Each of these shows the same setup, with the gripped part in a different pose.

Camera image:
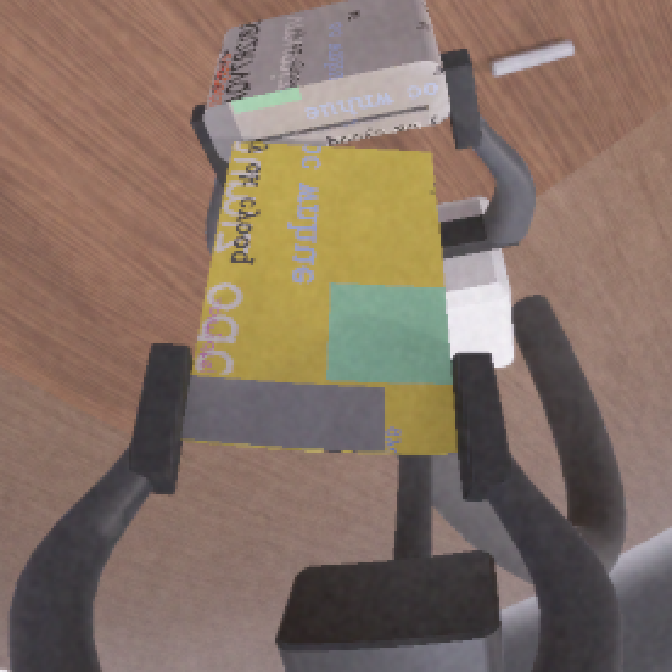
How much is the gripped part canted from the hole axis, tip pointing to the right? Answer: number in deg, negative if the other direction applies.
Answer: 1.6

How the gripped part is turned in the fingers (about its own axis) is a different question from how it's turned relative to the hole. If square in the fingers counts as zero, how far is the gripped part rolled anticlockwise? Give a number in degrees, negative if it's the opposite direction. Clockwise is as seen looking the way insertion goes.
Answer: 0.1

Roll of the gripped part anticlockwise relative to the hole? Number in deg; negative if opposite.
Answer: -16.8

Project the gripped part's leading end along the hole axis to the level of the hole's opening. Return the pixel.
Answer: [332, 141]

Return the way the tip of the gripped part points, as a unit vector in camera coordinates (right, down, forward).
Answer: [0.05, -0.70, 0.71]

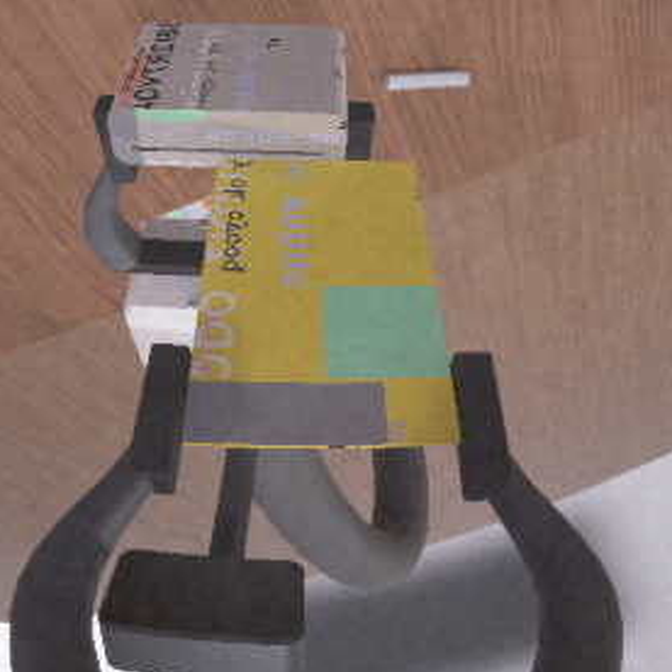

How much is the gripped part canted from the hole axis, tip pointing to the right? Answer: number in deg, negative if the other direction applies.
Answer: -1.4

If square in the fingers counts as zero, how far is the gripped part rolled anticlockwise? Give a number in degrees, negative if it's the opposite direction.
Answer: 0.0

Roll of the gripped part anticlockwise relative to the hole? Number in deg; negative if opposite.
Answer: 0.0

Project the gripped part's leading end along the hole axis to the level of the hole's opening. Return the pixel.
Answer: [315, 158]

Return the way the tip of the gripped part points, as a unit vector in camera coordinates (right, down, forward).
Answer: [-0.01, -0.65, 0.76]

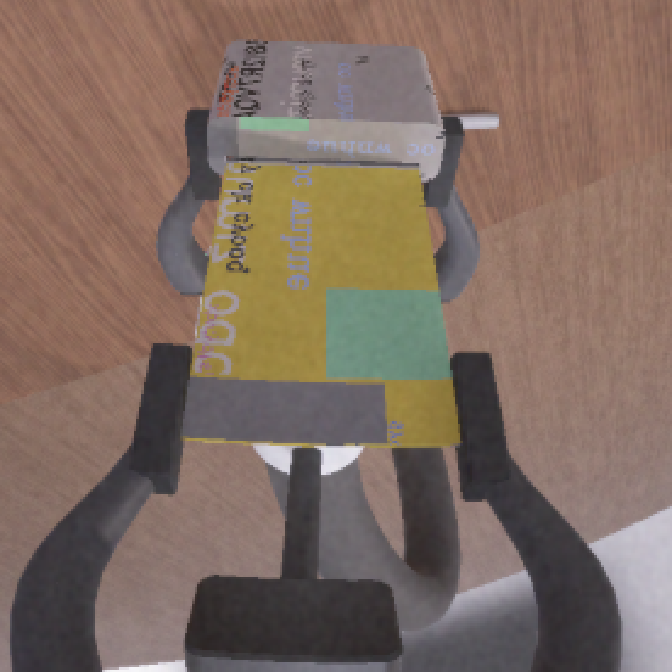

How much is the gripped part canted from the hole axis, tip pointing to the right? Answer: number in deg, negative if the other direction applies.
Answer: 0.0

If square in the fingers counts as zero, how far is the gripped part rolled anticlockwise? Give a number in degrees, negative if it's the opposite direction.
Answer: 0.0

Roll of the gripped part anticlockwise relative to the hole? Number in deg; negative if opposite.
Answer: 0.0

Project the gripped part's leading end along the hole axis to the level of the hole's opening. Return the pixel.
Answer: [323, 162]

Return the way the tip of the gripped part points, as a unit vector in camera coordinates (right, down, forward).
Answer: [0.02, -0.62, 0.78]

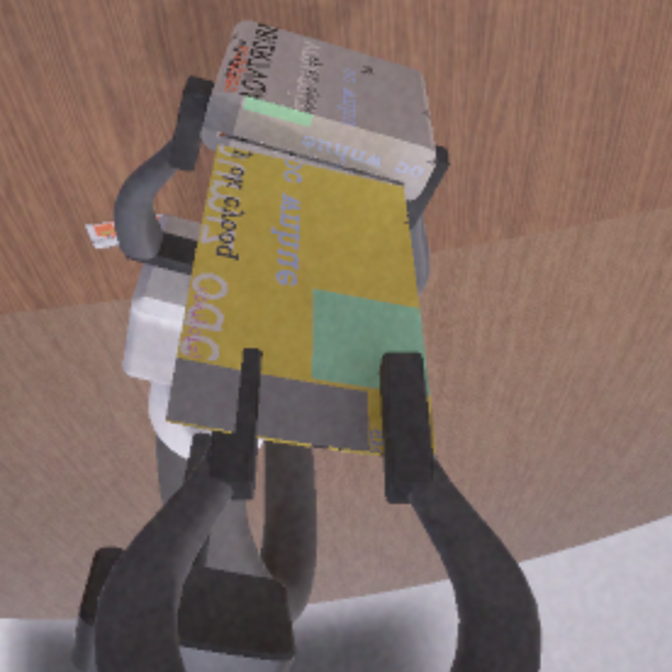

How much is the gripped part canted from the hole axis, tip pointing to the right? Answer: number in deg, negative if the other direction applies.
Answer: -2.3

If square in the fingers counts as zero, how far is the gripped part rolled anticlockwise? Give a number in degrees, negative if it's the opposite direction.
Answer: -14.0

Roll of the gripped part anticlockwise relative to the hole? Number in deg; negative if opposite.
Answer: 1.0

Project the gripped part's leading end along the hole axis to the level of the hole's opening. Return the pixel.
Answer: [313, 160]

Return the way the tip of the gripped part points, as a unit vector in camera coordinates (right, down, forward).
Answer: [0.02, -0.62, 0.78]

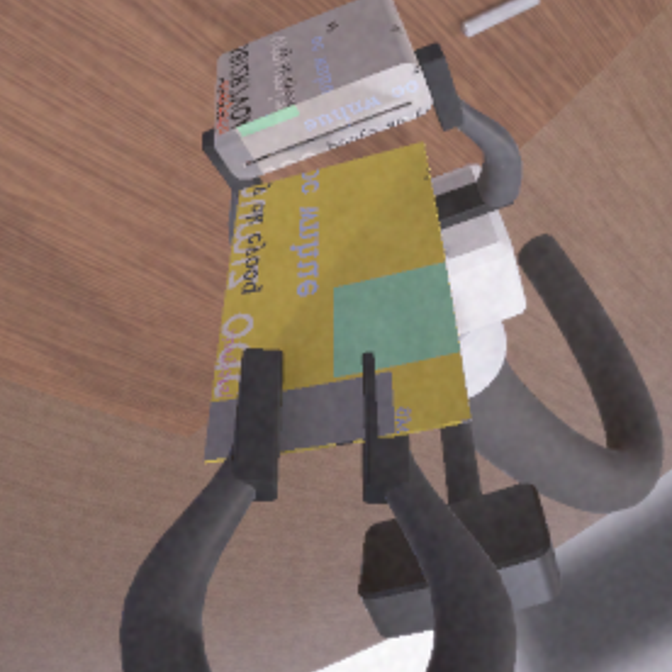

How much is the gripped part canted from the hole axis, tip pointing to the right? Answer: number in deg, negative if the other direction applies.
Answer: 5.7

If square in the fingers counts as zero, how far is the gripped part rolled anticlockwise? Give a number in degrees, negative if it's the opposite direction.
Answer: 21.0

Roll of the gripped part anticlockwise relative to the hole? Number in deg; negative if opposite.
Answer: -3.0

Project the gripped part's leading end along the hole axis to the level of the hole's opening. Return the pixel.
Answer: [322, 126]

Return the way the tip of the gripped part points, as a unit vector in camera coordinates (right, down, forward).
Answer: [0.02, -0.62, 0.78]

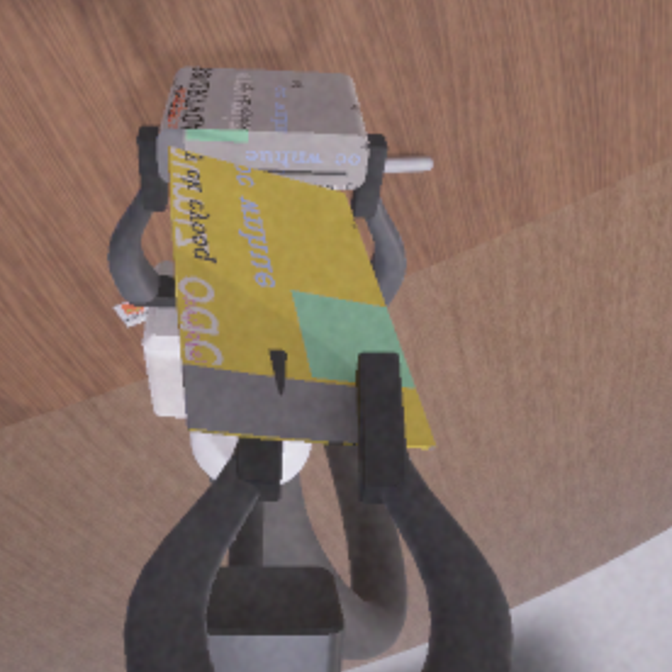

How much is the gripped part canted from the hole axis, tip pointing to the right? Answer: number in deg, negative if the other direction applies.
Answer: -8.3

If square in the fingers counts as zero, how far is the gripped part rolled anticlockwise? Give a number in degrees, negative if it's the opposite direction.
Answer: -24.3

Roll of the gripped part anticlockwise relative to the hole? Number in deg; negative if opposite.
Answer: -21.0

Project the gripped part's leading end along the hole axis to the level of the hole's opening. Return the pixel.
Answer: [260, 135]

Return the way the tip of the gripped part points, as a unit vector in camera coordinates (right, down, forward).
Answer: [-0.19, -0.60, 0.78]

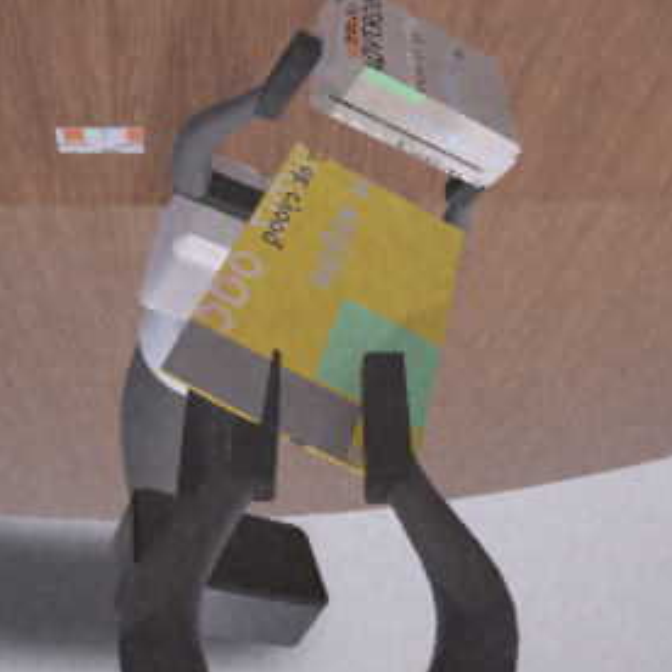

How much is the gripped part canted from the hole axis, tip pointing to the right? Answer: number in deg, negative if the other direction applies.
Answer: 11.9

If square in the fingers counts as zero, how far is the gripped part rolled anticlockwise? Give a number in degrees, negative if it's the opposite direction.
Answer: -21.4

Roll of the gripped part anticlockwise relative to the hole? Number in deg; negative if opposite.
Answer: 7.1

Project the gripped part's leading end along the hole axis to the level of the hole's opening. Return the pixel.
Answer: [380, 150]

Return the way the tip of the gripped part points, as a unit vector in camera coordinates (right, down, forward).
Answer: [0.29, -0.53, 0.80]

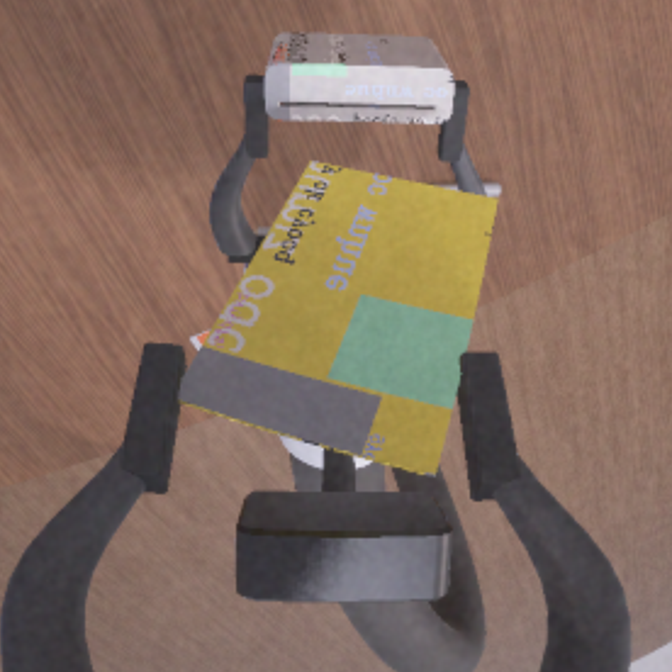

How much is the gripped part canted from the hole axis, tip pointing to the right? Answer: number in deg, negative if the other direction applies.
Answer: 20.4

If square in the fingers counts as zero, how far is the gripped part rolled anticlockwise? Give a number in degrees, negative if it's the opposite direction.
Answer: 1.9

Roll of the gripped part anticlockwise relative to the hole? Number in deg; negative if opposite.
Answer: -0.8

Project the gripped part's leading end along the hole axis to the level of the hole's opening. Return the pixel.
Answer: [385, 112]

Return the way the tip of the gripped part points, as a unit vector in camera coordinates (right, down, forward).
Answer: [0.33, -0.57, 0.76]
